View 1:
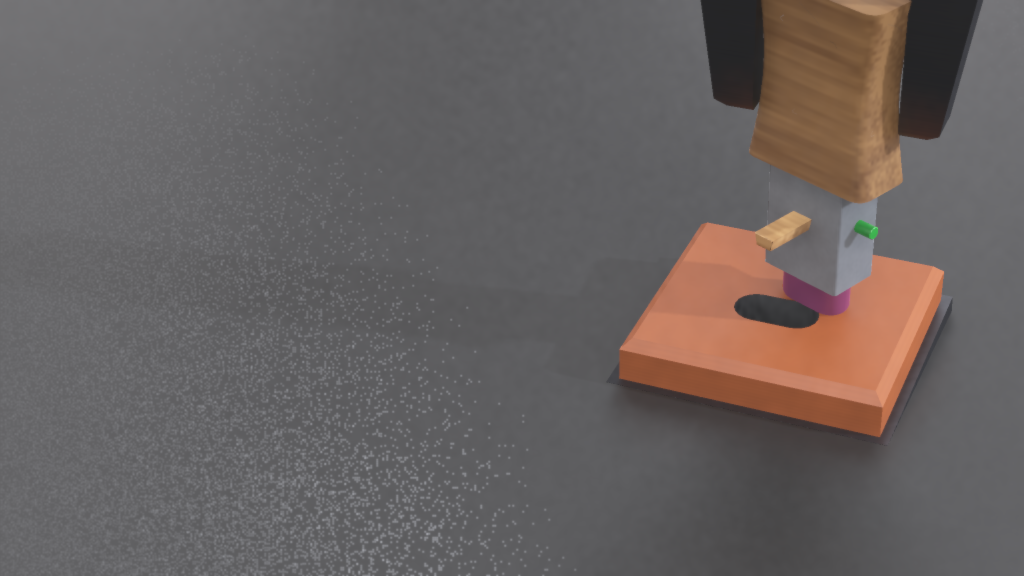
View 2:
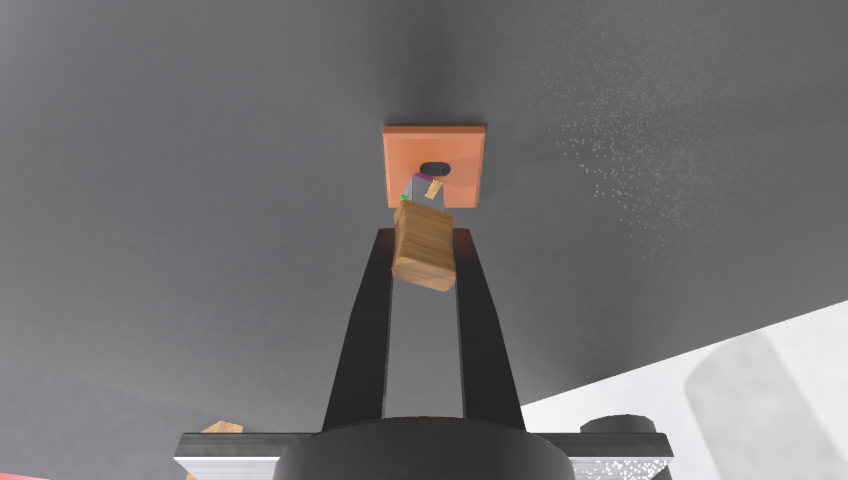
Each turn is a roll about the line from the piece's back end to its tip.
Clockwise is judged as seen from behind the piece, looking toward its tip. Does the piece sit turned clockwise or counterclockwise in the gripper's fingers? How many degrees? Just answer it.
24° clockwise
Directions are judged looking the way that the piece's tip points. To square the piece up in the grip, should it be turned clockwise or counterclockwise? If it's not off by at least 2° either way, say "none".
counterclockwise
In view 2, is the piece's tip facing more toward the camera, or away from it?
away
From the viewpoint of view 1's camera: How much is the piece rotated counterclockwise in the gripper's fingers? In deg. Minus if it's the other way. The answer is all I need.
-24
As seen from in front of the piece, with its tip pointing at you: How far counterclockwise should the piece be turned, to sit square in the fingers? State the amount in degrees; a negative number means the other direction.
-24
